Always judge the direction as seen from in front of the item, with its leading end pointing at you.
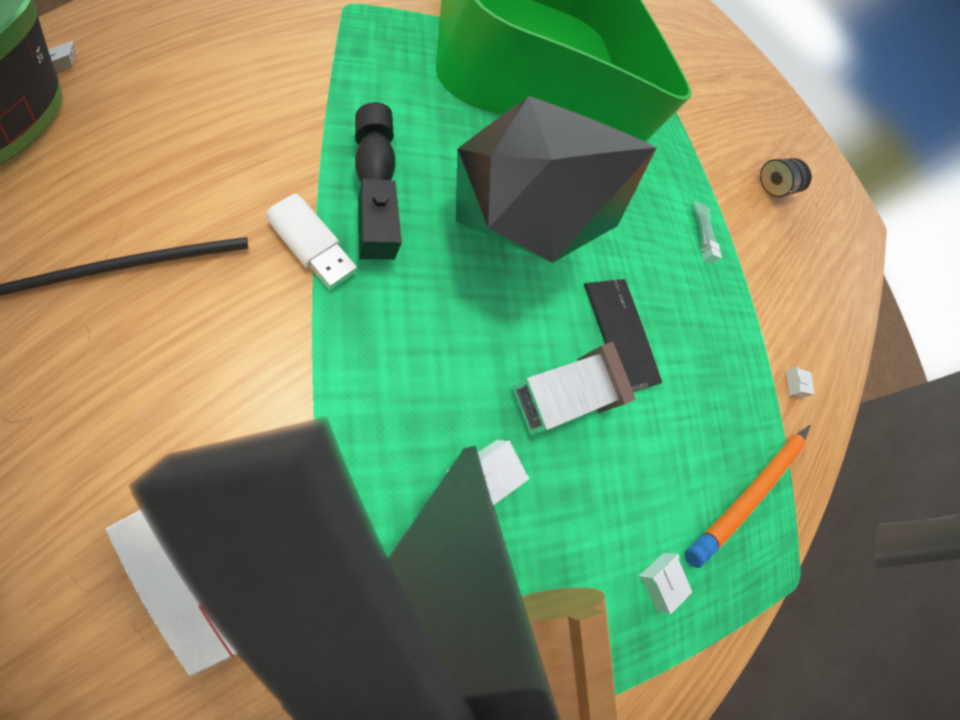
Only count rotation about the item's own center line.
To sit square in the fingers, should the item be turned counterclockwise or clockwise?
counterclockwise
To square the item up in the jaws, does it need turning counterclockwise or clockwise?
counterclockwise
